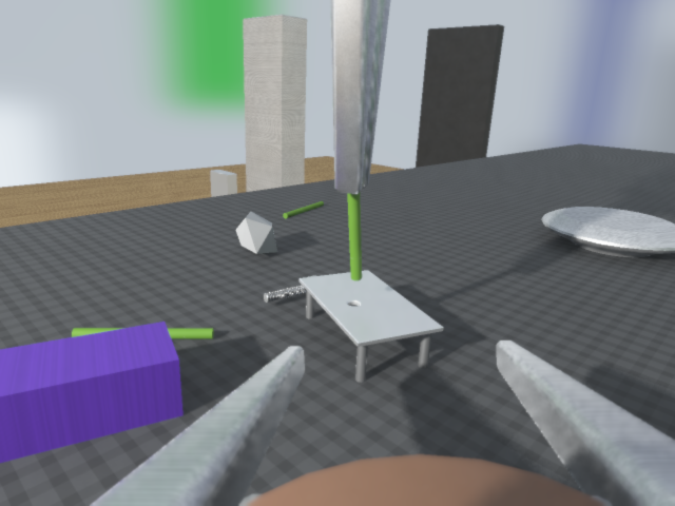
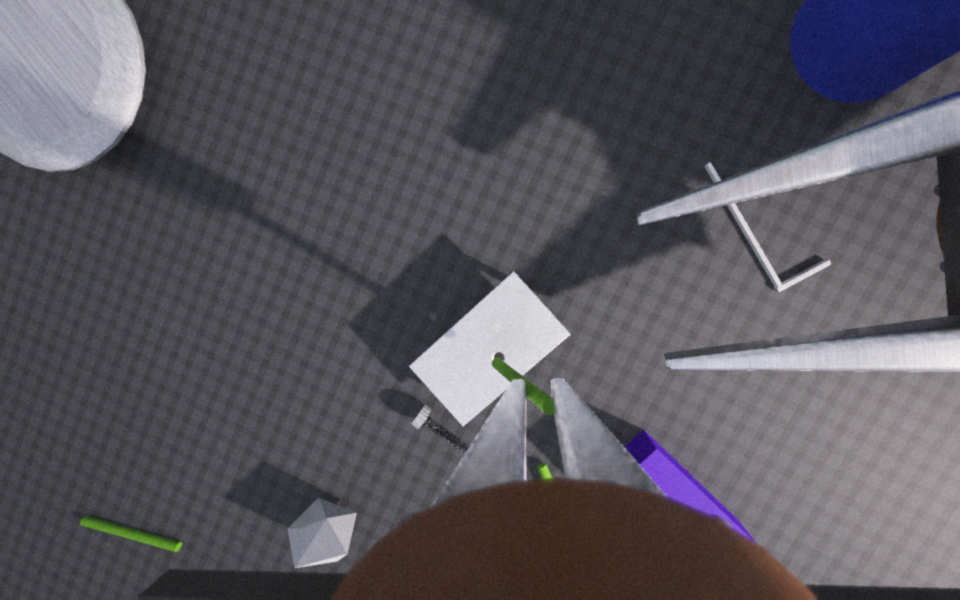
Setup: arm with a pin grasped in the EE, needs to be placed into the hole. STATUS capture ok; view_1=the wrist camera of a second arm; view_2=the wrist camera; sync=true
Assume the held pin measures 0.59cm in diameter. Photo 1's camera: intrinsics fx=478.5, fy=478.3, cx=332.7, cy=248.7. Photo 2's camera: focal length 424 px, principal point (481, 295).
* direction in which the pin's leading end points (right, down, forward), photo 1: [0.05, 0.80, 0.60]
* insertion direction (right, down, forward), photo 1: [-0.04, 0.95, 0.32]
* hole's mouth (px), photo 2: (498, 358)
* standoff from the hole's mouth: 15.0 mm

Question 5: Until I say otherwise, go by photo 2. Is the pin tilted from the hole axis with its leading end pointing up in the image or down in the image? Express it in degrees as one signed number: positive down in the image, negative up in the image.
1
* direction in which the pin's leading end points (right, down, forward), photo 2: [-0.23, -0.06, 0.97]
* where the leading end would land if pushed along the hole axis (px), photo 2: (498, 356)
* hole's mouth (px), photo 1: (353, 303)
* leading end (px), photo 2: (496, 363)

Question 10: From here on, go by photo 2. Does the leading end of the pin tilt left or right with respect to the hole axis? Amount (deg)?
left, 19°

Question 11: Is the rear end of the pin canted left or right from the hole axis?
right
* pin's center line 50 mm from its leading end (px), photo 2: (528, 389)
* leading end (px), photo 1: (356, 277)
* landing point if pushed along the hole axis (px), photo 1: (354, 303)
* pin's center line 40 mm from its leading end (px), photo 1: (354, 213)
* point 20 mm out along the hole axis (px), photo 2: (496, 366)
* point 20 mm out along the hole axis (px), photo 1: (355, 268)
